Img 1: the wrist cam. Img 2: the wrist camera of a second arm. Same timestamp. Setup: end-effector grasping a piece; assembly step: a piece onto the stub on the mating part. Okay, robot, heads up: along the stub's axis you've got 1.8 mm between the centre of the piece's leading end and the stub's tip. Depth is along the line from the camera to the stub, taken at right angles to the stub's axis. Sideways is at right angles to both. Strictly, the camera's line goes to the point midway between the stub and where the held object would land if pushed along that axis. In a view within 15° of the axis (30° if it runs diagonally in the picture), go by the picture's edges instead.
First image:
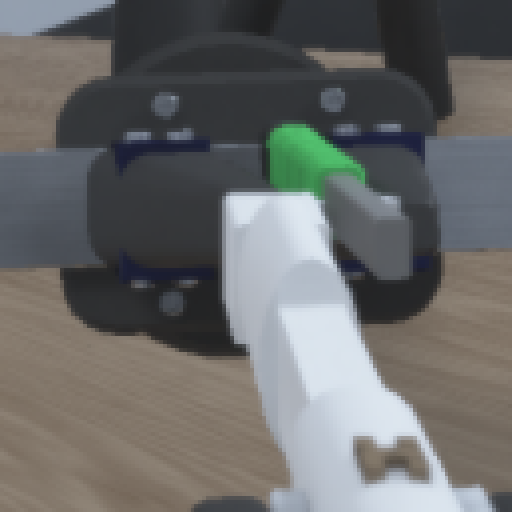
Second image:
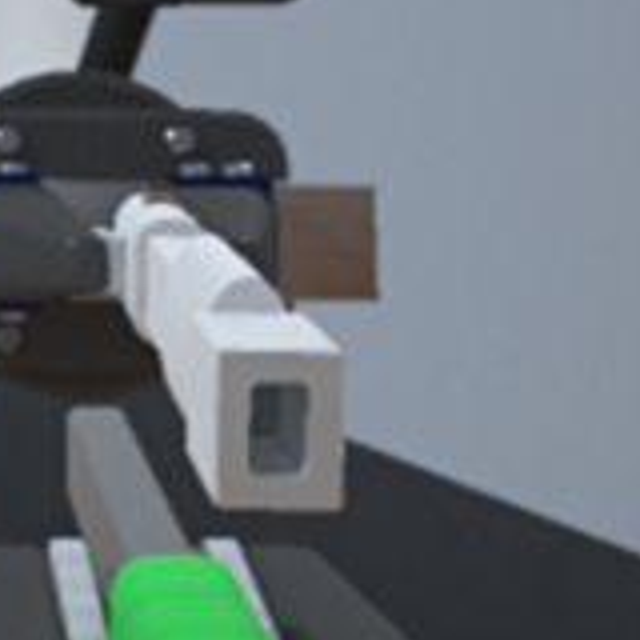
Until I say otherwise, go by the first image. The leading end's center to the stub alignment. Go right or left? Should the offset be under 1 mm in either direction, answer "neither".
Right
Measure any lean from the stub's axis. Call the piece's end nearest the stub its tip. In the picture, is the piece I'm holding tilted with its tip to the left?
No
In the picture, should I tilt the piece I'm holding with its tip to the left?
Yes
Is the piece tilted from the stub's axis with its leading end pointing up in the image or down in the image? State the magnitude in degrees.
4° up
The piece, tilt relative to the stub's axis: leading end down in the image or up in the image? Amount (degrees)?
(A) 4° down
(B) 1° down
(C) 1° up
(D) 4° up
D
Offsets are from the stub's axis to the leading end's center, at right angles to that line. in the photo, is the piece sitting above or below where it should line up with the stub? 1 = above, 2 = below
1
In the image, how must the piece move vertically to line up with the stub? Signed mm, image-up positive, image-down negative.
-0.8 mm
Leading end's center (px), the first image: (268, 248)
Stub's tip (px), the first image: (393, 248)
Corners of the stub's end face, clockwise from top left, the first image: (375, 219), (411, 217), (411, 278), (375, 280)
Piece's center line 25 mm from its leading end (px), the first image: (298, 331)
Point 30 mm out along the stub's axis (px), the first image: (484, 329)
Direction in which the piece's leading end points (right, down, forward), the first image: [0.01, -0.17, 0.99]
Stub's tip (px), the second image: (94, 451)
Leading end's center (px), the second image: (279, 430)
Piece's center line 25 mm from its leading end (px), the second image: (218, 346)
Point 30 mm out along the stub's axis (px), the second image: (44, 331)
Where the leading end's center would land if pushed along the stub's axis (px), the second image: (286, 438)
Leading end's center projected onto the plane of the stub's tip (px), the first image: (265, 244)
